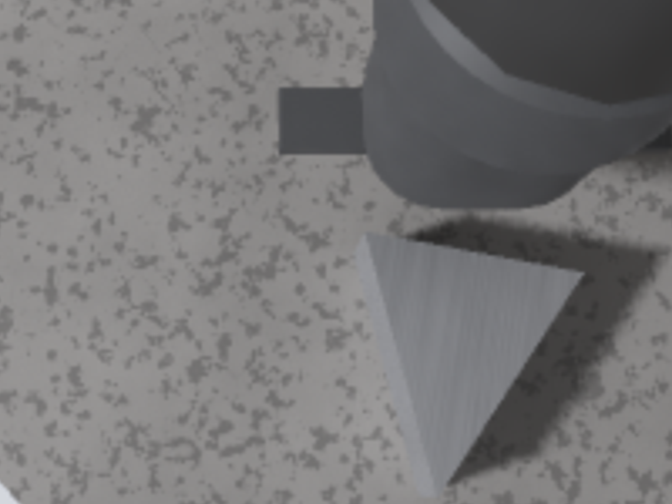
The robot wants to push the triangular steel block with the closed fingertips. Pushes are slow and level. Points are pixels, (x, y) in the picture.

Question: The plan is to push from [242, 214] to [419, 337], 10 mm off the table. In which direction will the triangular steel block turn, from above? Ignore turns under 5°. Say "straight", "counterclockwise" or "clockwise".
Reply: clockwise
